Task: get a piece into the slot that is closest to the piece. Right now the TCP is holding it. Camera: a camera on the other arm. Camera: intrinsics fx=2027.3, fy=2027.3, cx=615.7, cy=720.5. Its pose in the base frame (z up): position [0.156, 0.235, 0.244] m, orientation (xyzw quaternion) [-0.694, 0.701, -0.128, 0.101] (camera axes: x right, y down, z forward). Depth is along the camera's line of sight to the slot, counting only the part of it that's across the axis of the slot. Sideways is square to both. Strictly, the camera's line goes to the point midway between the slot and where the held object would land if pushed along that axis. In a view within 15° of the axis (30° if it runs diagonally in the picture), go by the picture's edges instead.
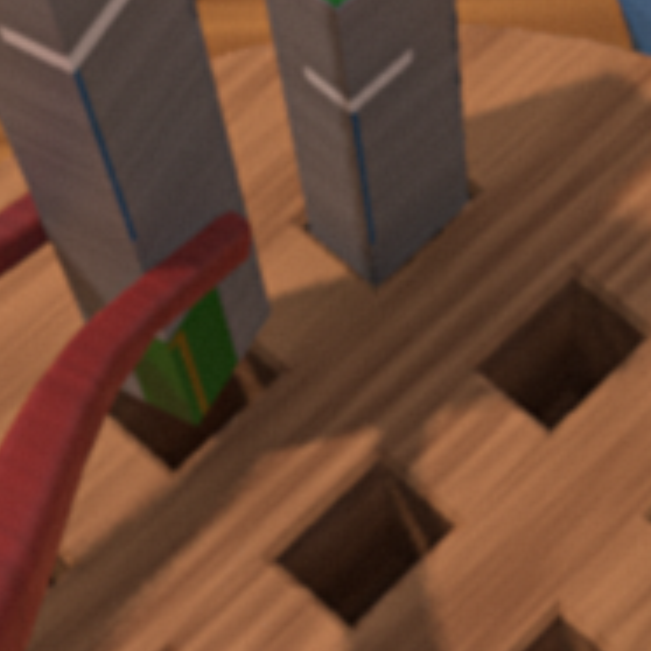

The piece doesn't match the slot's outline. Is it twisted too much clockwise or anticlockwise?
anticlockwise
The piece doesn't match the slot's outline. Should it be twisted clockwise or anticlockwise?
clockwise
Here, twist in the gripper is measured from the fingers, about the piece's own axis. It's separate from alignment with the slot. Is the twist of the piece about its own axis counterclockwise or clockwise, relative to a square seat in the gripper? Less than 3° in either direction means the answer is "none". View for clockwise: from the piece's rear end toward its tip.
none
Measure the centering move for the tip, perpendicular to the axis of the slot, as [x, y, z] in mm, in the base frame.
[0.5, 1.9, 0.0]
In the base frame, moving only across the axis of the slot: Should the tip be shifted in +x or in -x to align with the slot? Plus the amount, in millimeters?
0 mm
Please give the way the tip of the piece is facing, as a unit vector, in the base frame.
[0.00, 0.00, -1.00]
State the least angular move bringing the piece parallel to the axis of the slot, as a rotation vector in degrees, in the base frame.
[0, 0, 0]
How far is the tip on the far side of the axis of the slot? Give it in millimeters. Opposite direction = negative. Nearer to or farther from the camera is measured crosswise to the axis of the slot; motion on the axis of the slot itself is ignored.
-1
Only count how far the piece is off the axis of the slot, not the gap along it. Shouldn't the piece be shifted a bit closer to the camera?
No
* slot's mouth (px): (189, 387)
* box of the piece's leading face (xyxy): [109, 271, 272, 427]
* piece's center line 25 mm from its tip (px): (149, 220)
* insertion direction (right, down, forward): [-0.04, 0.32, 0.95]
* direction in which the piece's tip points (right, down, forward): [-0.04, 0.32, 0.95]
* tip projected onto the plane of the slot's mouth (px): (205, 390)
